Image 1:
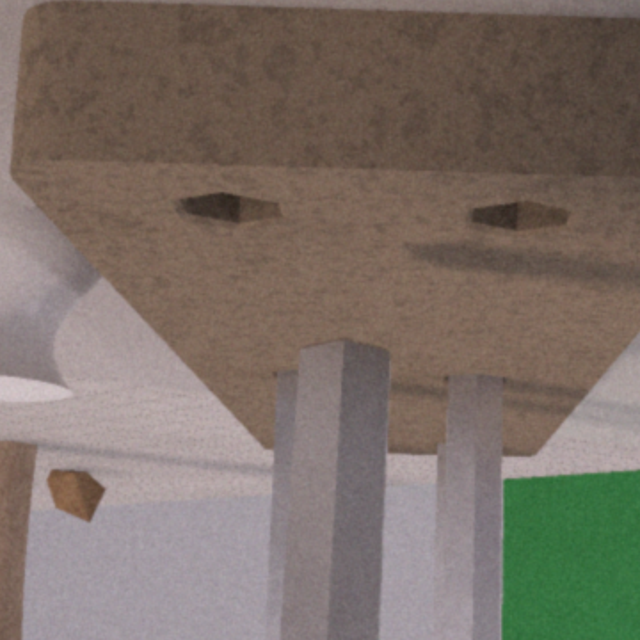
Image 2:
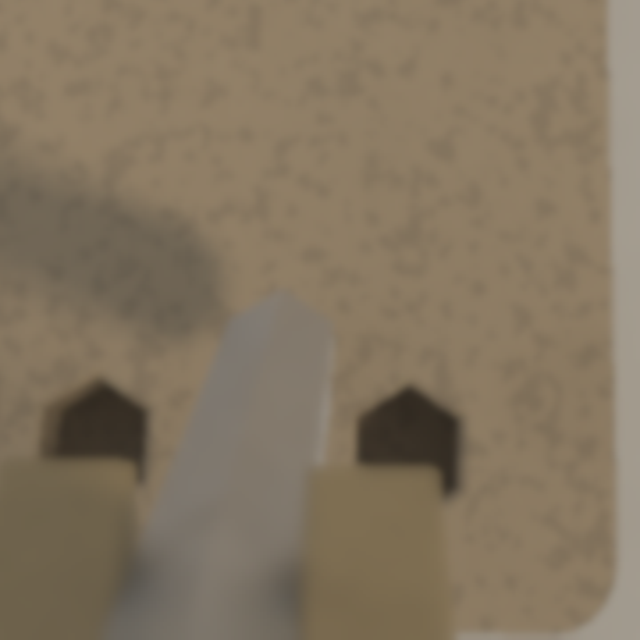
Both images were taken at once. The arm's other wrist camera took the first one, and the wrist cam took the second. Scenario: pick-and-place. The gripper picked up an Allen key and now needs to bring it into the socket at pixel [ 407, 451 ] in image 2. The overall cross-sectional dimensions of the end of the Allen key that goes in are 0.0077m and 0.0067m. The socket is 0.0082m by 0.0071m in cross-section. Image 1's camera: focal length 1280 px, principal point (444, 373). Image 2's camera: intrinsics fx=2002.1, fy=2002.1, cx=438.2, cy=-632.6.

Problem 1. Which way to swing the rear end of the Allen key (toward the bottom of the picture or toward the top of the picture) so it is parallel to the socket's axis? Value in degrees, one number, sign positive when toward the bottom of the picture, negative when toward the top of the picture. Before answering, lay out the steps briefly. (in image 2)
Tip at (280, 352)
50 mm back along its center line: (220, 597)
If it were straight, that would be at (227, 315)
The difference has a component of 282.2 px toward the bottom of the picture
At about 27.78 px/mm, that's 282.2 / 27.78 = 10.2 mm
Its rear end leans asin(10.2 / 50) = 12° that way, so its tip points toward the top of the picture
=> -12
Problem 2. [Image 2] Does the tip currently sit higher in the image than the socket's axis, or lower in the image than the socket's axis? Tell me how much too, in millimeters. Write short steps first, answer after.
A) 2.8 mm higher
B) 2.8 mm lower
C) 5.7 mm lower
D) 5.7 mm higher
Tip at (280, 352), socket at (407, 451)
Gap along the axis ≈ 9.2 mm
Pushed straight in, it lands at (286, 356)
Its miss has a component of 95.2 px toward the top of the picture
Scale that way ≈ 16.69 px/mm
Offset = 95.2 / 16.69 = 5.7 mm
=> D
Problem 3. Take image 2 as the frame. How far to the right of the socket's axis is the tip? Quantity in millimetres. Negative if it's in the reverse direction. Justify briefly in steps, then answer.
Tip at (280, 352), socket at (407, 451)
Gap along the axis ≈ 9.2 mm
Pushed straight in, it lands at (286, 356)
Its miss has a component of 123.3 px to the left
Scale that way ≈ 14.83 px/mm
Offset = 123.3 / 14.83 = 8.3 mm
=> -8.3
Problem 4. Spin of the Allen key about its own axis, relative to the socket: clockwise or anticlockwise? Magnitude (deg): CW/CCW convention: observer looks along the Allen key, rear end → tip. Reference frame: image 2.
0°
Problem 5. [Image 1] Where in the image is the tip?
(346, 354)
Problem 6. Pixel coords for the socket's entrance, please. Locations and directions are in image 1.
(230, 212)
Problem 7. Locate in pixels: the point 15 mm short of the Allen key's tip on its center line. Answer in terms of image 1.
(335, 548)
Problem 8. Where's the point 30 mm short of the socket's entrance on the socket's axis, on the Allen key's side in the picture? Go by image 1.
(208, 634)
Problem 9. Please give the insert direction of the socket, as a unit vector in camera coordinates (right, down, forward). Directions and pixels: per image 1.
[0.02, -0.98, 0.18]
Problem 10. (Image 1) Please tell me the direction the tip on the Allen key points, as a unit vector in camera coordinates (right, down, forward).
[0.02, -0.93, 0.37]
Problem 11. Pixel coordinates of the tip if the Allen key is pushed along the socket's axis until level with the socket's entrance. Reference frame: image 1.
(350, 236)
